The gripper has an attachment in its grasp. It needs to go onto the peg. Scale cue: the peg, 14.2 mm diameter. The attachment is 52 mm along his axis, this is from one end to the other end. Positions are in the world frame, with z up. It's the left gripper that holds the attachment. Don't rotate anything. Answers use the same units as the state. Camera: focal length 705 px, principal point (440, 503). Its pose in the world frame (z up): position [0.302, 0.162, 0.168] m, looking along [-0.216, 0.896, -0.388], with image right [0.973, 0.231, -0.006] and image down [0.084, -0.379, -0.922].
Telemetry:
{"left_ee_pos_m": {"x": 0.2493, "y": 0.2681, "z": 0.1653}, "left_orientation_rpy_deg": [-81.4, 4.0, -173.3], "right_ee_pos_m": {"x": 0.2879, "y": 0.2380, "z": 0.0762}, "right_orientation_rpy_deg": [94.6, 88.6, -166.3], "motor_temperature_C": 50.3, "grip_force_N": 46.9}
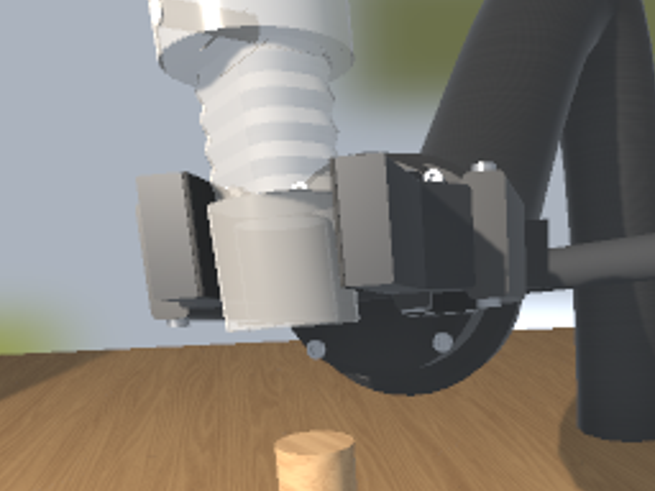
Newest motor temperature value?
50.3 C

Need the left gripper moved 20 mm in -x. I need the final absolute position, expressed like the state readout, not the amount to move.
{"x": 0.2293, "y": 0.2681, "z": 0.1653}
